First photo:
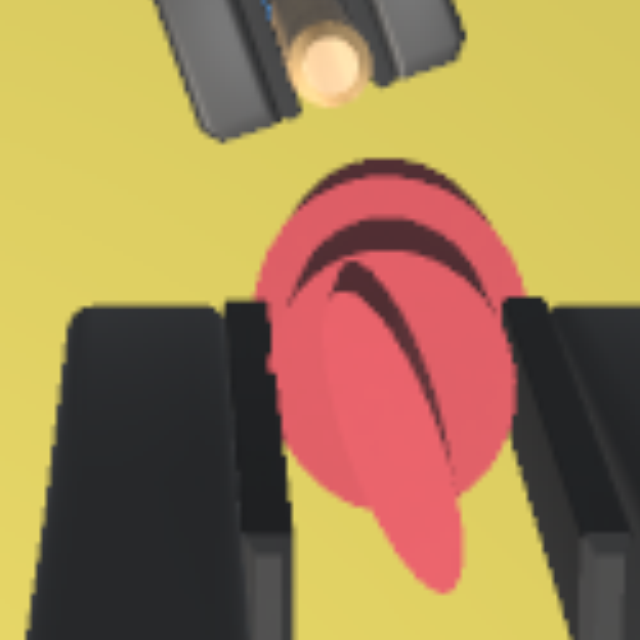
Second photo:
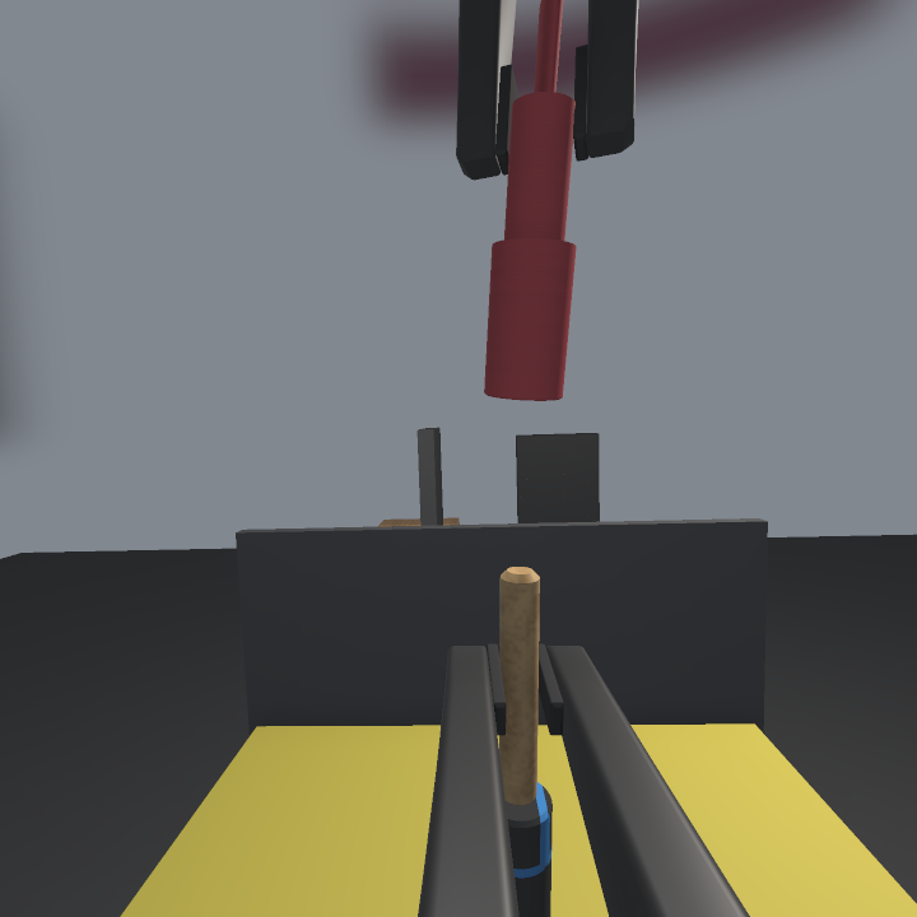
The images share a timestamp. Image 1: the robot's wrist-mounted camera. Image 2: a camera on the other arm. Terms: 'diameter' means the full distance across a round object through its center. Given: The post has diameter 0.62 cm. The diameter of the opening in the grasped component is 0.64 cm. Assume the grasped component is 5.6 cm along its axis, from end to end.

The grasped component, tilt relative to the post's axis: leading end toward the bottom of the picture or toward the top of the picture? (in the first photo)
down

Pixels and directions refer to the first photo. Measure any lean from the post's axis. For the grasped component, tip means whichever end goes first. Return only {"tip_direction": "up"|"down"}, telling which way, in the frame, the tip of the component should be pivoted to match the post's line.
{"tip_direction": "up"}

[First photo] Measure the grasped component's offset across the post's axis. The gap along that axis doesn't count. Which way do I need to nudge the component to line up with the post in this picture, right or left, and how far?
Left, 2 mm

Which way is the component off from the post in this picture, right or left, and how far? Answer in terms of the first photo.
Right, 2 mm

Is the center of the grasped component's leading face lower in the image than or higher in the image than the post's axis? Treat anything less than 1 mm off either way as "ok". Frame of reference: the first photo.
lower

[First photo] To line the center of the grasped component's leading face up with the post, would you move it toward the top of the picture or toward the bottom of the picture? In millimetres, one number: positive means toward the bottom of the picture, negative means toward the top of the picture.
-8

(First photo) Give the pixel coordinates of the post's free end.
(330, 66)

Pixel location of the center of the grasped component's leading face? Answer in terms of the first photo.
(389, 273)

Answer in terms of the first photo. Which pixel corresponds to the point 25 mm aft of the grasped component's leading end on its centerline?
(390, 324)

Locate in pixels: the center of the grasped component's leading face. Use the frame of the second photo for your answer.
(522, 396)

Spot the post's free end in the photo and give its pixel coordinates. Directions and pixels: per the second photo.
(519, 570)

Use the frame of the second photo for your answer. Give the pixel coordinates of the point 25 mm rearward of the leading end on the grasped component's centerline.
(534, 236)

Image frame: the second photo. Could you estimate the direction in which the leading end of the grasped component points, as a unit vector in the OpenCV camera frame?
[-0.04, 0.97, 0.23]

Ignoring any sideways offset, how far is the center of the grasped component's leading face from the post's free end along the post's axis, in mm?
27 mm

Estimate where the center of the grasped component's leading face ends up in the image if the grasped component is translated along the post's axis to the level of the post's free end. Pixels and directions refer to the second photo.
(521, 555)

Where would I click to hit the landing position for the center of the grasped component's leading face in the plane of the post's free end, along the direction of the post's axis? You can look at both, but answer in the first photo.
(353, 184)
